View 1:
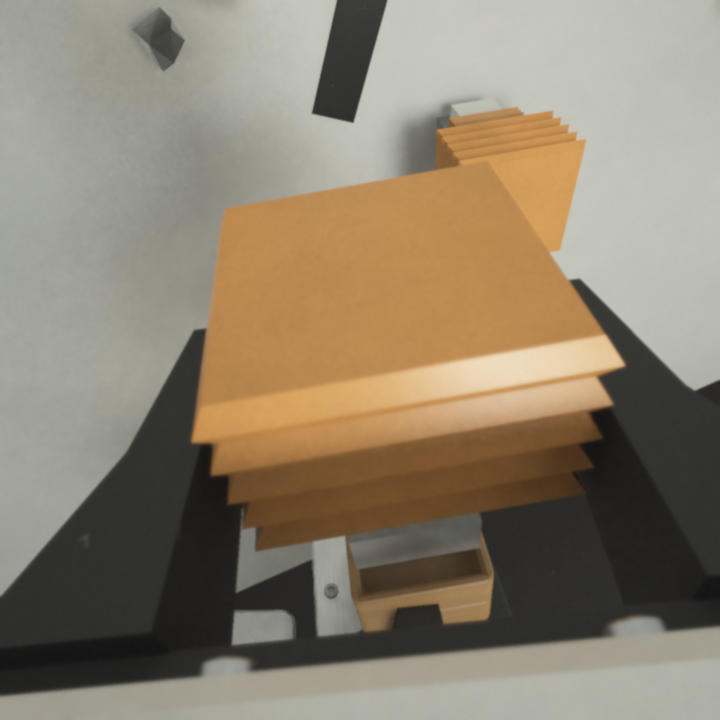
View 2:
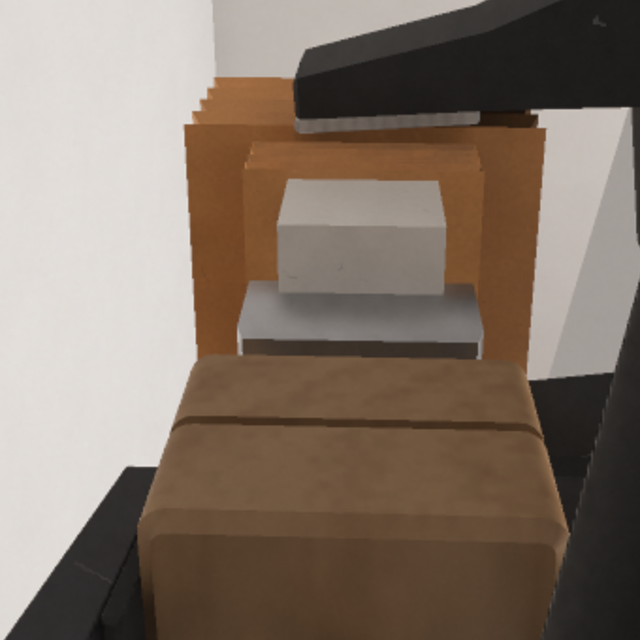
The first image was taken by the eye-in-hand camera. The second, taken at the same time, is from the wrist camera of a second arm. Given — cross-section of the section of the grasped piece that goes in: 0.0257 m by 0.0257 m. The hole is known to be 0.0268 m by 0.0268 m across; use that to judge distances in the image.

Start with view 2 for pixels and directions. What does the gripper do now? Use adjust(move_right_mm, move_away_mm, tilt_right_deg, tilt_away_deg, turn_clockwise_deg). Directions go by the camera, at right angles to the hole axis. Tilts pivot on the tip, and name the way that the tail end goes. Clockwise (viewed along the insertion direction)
adjust(0.0, 0.1, 0, 0, 0)
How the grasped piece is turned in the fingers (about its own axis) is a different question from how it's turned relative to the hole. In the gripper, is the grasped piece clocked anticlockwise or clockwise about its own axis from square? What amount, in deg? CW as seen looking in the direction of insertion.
anticlockwise, 4 degrees
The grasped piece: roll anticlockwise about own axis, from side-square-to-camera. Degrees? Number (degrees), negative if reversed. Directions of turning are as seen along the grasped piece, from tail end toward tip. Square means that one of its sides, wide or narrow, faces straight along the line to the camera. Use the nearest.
-1
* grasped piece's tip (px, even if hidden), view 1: (407, 506)
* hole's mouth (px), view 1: (410, 526)
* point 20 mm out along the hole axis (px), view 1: (404, 480)
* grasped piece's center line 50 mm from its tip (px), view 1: (386, 345)
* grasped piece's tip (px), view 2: (358, 440)
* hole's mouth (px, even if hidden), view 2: (356, 495)
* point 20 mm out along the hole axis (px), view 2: (360, 388)
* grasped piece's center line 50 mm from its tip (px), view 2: (363, 253)
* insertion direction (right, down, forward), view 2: [-0.04, 0.36, -0.93]
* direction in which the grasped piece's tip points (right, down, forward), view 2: [-0.03, 0.36, -0.93]
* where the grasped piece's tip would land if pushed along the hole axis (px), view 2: (357, 494)
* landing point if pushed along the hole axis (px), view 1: (410, 526)
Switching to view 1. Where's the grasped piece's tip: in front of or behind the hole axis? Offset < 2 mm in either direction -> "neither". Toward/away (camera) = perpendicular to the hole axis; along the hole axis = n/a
neither
